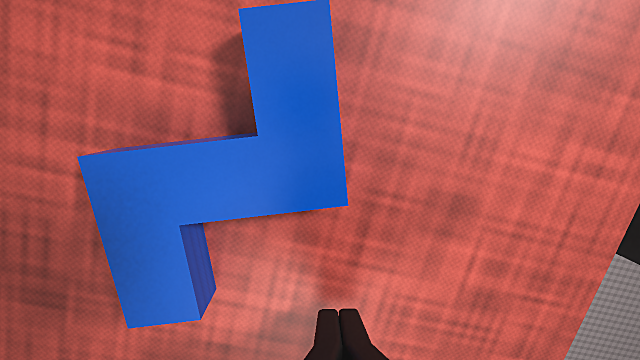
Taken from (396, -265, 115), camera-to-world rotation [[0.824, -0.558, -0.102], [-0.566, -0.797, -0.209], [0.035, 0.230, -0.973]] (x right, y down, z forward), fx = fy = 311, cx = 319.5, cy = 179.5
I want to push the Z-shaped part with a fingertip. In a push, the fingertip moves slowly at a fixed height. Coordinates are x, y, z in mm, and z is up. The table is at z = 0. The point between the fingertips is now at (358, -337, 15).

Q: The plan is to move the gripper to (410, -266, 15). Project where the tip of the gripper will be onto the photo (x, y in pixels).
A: (350, 82)

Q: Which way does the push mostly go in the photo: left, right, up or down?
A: up

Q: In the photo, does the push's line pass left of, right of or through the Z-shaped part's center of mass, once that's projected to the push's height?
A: Right of it

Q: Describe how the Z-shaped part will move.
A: It slides, and turns counterclockwise by about 40° (seen from above).
